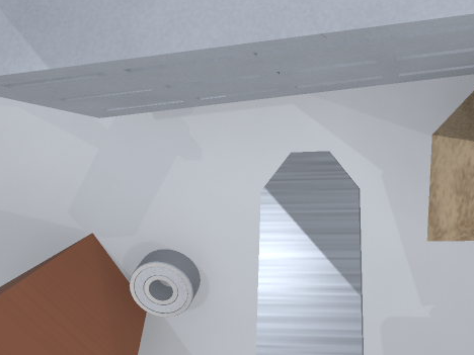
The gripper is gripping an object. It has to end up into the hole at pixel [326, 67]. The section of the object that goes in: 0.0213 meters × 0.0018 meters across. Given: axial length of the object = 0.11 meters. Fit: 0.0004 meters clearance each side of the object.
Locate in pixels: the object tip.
[310, 151]
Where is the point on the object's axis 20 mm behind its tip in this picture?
[309, 250]
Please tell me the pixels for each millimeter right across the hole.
4.5
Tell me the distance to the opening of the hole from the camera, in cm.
10.9 cm
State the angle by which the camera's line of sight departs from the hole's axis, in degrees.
75°
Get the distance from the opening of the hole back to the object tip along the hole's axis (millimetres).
17.7 mm
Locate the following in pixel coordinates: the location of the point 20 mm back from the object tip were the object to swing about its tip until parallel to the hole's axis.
[316, 249]
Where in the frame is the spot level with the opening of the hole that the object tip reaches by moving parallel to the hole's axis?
[304, 73]
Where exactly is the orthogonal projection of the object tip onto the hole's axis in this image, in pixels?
[333, 148]
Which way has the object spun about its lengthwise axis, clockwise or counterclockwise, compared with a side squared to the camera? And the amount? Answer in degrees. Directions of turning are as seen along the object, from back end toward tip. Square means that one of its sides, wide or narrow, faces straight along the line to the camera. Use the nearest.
Counterclockwise, 15°
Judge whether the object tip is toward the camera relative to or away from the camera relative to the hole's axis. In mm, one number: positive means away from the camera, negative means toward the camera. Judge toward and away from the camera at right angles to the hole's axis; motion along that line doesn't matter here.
4.0
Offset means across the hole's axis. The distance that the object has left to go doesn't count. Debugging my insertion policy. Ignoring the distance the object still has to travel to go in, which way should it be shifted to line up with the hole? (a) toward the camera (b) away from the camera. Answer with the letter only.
a
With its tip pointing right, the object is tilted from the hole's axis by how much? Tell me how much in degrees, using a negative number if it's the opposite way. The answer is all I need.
4
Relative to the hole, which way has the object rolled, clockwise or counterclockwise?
Counterclockwise
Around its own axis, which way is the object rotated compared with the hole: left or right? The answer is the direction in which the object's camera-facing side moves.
Left
